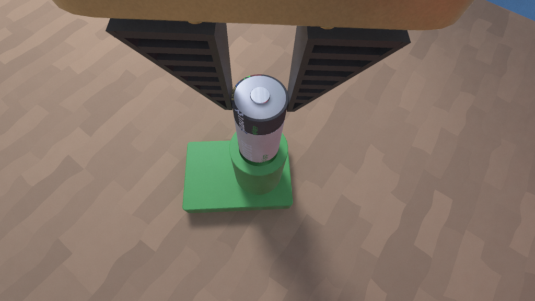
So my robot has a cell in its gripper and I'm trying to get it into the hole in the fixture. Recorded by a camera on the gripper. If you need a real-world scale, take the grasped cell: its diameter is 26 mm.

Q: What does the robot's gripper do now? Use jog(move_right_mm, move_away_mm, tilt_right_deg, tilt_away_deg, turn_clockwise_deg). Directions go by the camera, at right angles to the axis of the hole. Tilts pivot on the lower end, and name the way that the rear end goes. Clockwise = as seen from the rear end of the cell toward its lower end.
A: jog(0.0, -0.1, 0, 0, 0)
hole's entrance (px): (258, 147)
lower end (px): (258, 143)
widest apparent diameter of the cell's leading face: 41 px
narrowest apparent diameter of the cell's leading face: 37 px
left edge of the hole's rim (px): (238, 146)
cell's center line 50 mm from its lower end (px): (260, 96)
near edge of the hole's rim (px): (258, 166)
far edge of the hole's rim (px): (259, 129)
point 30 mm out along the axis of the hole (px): (259, 124)
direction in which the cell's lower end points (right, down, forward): [-0.04, 0.40, 0.92]
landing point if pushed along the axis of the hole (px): (258, 147)
